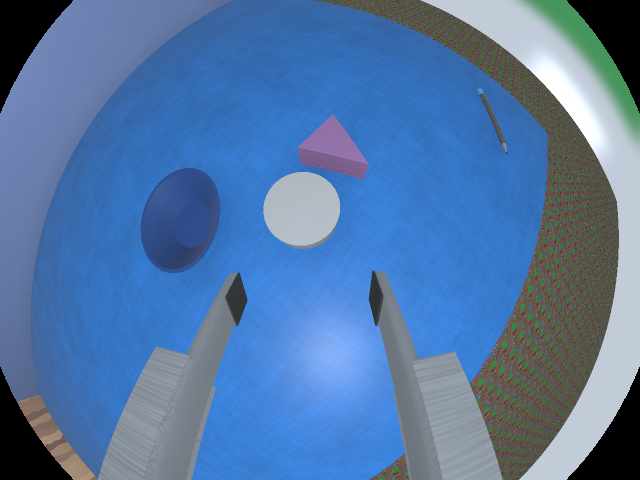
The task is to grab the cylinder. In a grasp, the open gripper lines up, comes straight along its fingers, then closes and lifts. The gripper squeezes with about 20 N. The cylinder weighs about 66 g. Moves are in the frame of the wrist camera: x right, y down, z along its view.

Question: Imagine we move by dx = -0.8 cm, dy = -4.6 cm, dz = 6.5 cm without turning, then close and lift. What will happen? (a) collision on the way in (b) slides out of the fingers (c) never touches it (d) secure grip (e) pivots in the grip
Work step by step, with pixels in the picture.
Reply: Open fingertips: (261, 215) and (342, 213)
Their height above the table: 2.0 cm
Way in: clear.
The fingers overlap it by 1.2 cm from their tips.
Width at the pads: 6.2 cm
Once gripped, the pads press on it head-on.
Weight: about 66 g
Center of mass: (302, 210)
The pads can hold that.
Answer: d

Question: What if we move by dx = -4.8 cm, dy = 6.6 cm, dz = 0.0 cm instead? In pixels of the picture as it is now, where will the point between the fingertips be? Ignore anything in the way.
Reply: (233, 380)

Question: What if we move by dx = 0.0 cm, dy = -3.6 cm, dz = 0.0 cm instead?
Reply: (305, 218)
